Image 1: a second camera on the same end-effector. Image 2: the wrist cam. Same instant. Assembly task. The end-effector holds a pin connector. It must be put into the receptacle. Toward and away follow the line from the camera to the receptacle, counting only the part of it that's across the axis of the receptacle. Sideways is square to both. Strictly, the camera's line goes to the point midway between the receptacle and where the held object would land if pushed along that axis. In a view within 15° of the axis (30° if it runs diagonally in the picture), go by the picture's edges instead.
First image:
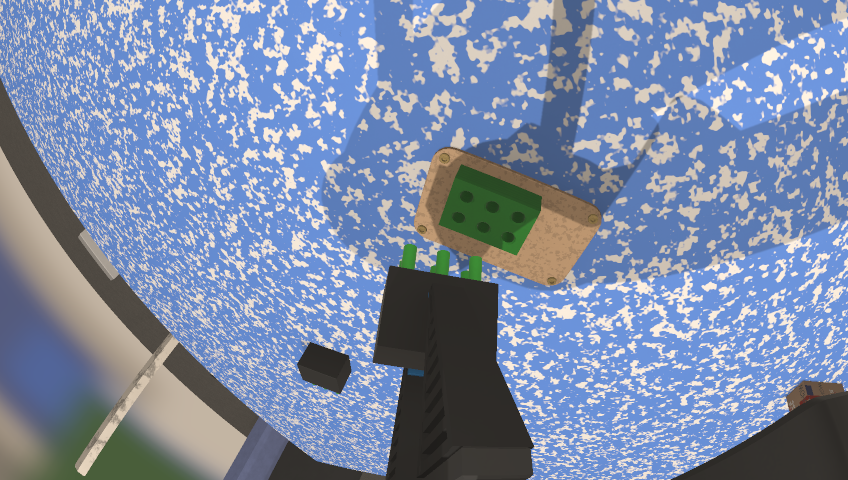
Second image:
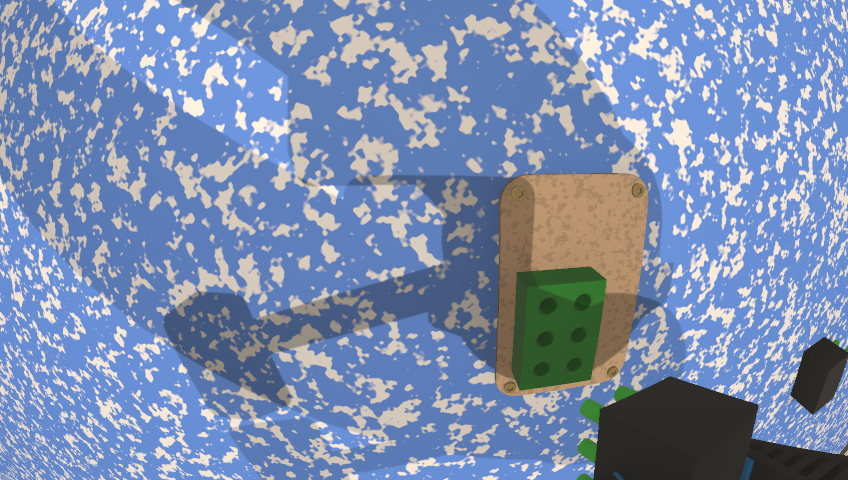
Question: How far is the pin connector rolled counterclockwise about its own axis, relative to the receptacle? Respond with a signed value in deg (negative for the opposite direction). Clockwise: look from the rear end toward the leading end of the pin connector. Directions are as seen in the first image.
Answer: 0
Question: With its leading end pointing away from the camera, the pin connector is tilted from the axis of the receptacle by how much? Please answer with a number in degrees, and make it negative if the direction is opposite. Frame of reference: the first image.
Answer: -17
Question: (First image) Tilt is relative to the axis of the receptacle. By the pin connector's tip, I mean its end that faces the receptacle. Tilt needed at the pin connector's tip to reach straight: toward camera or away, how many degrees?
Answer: Away, 17°
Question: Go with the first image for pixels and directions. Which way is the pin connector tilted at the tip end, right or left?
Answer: Left
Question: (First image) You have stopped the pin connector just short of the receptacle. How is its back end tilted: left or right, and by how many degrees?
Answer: Right, 14°
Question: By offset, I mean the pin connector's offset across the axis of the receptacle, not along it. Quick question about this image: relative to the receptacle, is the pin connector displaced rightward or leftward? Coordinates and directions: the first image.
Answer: It's displaced leftward.
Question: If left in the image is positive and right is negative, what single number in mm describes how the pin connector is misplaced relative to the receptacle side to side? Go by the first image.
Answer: +12.5 mm
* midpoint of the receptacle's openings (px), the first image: [487, 218]
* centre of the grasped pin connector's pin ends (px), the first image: [440, 261]
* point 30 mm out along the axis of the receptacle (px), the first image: [474, 263]
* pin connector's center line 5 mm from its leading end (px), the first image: [438, 273]
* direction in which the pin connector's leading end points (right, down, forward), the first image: [0.10, -0.85, 0.52]
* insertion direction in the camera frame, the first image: [0.29, -0.61, 0.74]
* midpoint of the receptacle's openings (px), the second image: [562, 338]
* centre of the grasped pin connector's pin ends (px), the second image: [601, 438]
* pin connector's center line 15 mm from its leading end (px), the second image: [639, 461]
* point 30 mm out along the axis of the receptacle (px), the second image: [600, 393]
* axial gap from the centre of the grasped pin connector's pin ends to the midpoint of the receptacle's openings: 35.1 mm
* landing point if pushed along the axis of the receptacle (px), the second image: [560, 369]
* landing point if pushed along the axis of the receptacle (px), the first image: [460, 209]
